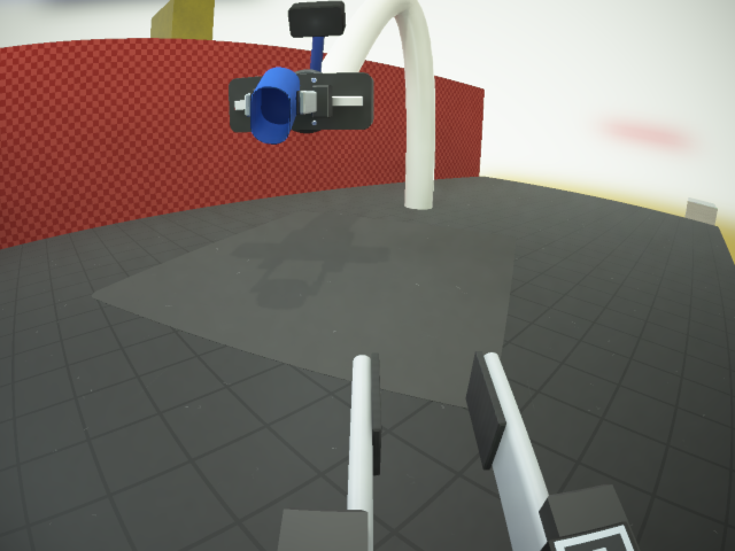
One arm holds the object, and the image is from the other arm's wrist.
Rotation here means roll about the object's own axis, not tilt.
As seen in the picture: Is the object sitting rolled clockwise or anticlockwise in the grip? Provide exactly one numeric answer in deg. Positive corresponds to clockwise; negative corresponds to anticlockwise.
11.7
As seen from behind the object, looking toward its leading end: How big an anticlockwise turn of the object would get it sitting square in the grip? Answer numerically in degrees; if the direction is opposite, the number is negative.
-11.7
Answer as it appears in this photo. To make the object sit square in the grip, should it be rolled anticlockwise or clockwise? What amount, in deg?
Anticlockwise, 11.7 deg
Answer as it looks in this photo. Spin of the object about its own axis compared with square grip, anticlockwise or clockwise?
Clockwise
